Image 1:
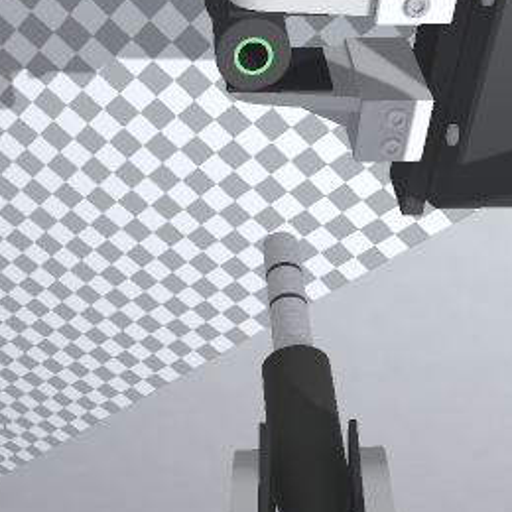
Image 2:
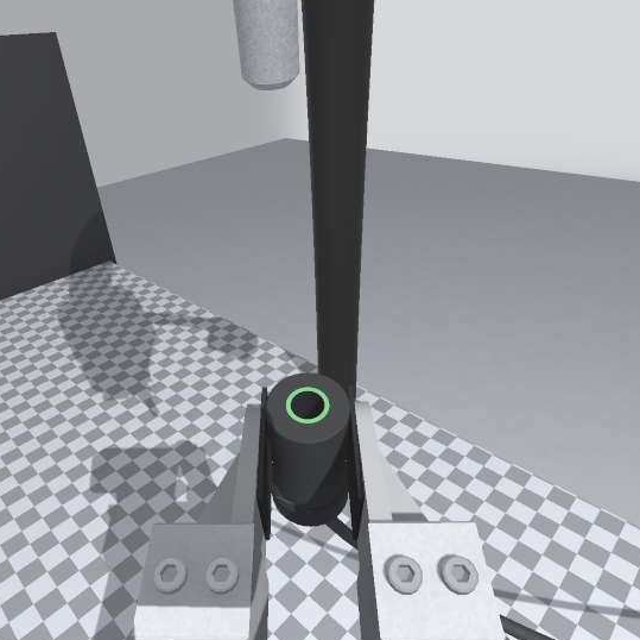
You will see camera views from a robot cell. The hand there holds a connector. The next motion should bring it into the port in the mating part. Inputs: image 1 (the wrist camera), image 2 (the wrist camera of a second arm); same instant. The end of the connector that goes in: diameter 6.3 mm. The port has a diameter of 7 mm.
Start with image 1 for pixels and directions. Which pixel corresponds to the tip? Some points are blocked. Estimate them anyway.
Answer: [279, 241]
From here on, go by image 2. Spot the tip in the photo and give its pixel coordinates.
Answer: [271, 82]
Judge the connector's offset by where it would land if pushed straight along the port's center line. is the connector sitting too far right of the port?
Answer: no
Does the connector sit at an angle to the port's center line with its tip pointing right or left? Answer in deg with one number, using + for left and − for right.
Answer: 0
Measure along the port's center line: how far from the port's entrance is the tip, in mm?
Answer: 63 mm
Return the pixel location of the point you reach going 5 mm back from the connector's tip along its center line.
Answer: [267, 30]
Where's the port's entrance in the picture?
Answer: [307, 404]
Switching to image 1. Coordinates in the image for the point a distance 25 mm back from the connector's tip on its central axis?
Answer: [292, 344]
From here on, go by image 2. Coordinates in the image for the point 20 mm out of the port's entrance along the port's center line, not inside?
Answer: [305, 339]
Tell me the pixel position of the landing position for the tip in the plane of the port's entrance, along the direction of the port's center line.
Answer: [293, 405]
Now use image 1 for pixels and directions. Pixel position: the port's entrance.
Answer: [253, 56]
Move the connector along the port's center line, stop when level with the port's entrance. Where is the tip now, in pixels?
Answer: [253, 68]
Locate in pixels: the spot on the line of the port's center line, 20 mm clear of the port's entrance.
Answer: [260, 102]
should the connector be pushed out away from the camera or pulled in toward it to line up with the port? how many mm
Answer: pulled in toward the camera, 3 mm
